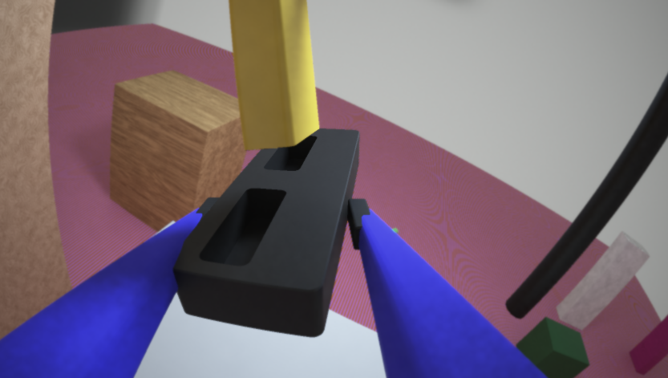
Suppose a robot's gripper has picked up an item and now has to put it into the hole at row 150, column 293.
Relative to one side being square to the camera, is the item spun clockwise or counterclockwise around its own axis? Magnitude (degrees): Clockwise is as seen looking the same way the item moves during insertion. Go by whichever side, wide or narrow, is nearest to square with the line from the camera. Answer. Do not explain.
Clockwise, 16 degrees
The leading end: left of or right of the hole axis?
Left
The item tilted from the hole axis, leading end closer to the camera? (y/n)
Yes
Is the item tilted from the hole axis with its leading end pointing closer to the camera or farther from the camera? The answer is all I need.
Closer
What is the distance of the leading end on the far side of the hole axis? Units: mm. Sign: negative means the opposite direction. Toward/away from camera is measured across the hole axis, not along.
-36.5
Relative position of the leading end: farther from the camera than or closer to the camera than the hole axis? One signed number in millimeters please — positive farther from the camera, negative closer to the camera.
-36.5
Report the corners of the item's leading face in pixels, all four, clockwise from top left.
[241, 151], [282, 131], [320, 128], [294, 146]
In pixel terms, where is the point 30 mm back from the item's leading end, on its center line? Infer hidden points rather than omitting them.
[276, 30]
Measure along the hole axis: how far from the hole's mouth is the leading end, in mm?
18.6 mm
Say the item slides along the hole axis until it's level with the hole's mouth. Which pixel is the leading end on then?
[291, 196]
